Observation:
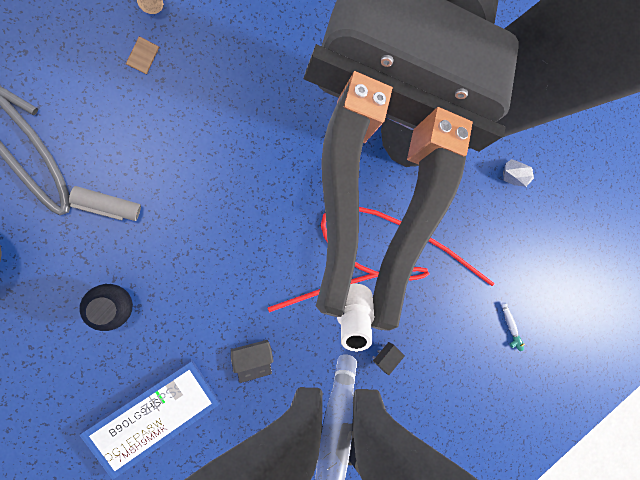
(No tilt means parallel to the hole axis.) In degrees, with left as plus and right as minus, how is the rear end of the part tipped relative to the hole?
+8°
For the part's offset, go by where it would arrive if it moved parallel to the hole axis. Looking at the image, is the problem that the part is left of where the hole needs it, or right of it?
It's left of it.
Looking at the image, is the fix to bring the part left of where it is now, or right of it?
The fix is to bring it right.
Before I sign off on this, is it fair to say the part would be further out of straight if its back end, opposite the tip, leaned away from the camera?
Yes
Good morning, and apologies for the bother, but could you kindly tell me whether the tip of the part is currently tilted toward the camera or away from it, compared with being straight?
Toward
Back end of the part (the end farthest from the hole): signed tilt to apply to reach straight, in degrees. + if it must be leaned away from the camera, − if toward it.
-2°
